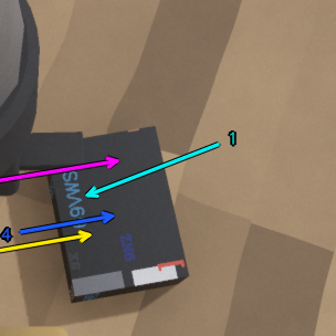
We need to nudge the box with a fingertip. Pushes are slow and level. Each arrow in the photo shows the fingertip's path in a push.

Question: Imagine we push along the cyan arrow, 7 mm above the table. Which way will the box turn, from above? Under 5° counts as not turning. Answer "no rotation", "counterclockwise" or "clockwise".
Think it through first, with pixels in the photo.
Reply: The push goes from [217, 144] to [87, 195].
In the photo, it goes mostly left.
The center of mass is at [112, 215]. Projected to the push's height, it's at [111, 219].
The push's line passes above the center of mass.
Pushing left, above the center of mass, turns it counterclockwise.
Answer: counterclockwise
